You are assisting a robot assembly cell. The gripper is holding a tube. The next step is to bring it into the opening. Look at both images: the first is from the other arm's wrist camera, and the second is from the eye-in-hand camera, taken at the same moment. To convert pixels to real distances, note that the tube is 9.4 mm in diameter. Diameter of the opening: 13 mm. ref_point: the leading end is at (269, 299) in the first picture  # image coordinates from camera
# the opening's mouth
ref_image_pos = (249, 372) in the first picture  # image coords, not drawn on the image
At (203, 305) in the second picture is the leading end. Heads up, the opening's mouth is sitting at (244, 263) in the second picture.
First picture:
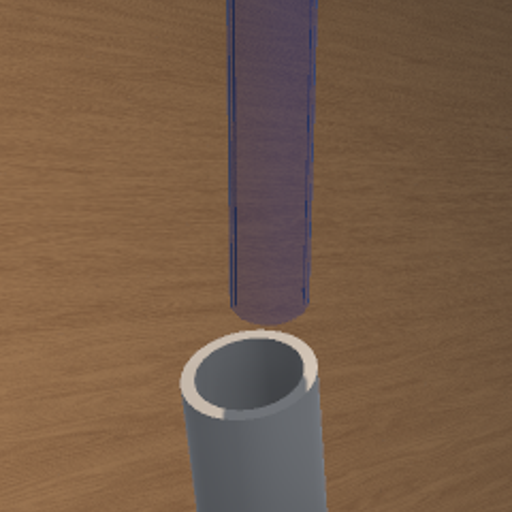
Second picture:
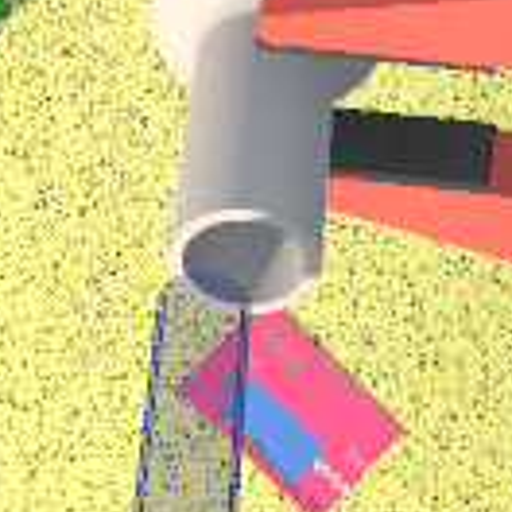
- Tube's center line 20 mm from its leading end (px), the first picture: (271, 156)
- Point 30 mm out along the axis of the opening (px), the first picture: (228, 152)
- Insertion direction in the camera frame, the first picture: [0.00, 0.92, 0.40]
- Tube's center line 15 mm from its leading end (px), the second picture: (194, 415)
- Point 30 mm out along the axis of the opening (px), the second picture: (219, 500)
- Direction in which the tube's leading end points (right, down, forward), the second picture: [-0.04, -0.63, 0.78]
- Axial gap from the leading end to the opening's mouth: 8.1 mm
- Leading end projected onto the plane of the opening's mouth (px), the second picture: (211, 246)
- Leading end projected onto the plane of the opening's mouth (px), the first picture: (274, 354)
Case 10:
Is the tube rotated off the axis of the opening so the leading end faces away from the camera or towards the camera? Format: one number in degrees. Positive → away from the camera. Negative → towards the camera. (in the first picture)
3
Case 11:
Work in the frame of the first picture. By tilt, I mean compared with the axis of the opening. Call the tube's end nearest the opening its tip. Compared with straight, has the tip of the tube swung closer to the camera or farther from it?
farther
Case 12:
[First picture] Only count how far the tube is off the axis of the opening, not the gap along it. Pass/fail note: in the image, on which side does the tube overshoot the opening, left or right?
Right
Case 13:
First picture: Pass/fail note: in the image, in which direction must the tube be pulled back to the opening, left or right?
Left
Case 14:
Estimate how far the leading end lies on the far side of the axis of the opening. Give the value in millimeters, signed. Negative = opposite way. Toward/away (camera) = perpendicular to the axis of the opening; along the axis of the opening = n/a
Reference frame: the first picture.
2.8
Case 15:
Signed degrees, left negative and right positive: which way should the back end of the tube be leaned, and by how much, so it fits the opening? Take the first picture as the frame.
-4°
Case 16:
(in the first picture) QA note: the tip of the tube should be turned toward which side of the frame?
Right
